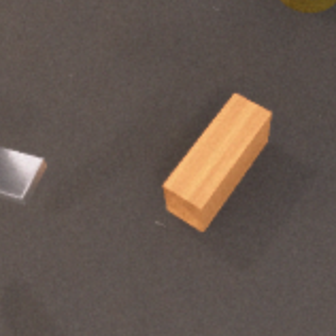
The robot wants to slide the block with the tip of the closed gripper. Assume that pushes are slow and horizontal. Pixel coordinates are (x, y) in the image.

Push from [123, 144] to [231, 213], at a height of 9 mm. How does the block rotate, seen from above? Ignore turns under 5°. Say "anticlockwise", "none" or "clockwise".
anticlockwise
